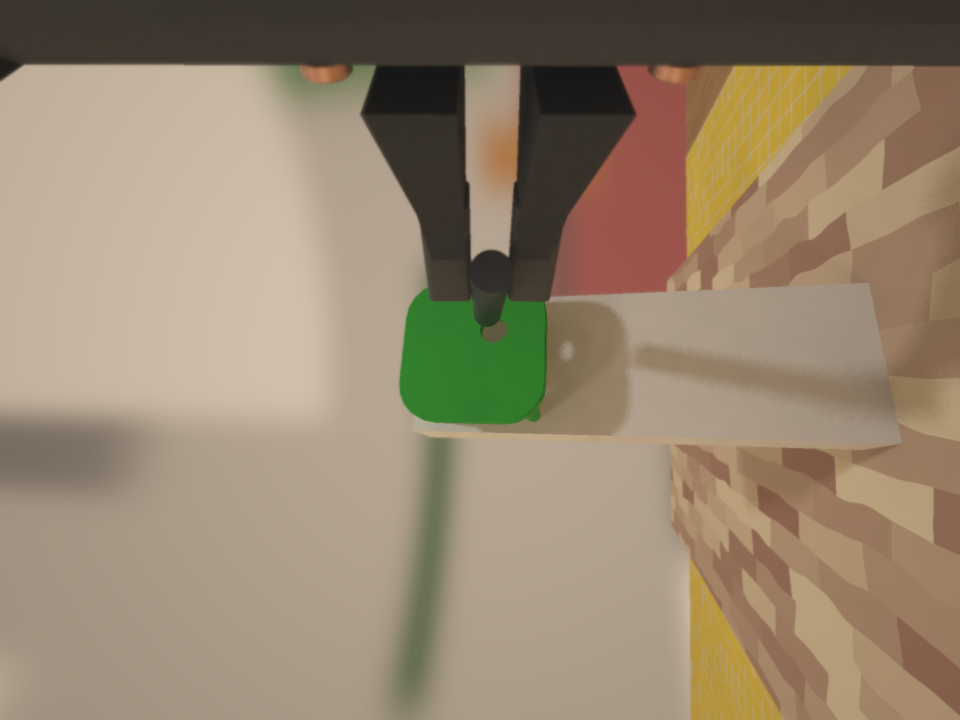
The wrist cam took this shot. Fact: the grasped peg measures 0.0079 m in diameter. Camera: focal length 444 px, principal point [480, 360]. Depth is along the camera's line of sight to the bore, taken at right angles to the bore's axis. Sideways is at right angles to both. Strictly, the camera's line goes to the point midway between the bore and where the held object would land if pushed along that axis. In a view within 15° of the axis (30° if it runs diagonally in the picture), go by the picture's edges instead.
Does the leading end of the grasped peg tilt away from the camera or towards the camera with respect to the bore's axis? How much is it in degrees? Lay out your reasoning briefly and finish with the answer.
Leading end at [487, 313]
30 mm back along its center line: [489, 292]
If it were straight, that would be at [459, 262]
The difference has a component of 36.8 px towards the camera
At about 3.93 px/mm, that's 36.8 / 3.93 = 9.4 mm
Its tail end leans asin(9.4 / 30) = 18° that way, so its leading end points away from the camera
So: Away, 18°
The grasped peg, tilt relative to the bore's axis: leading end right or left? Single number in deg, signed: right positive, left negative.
-5
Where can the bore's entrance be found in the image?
[493, 329]
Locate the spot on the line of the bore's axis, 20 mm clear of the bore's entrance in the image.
[479, 303]
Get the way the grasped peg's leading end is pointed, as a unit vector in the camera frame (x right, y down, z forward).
[0.00, 0.05, 1.00]
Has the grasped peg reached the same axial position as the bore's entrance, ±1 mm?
No
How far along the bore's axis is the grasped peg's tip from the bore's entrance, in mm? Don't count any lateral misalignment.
12.9 mm
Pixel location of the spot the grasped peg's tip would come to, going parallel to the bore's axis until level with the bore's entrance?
[495, 329]
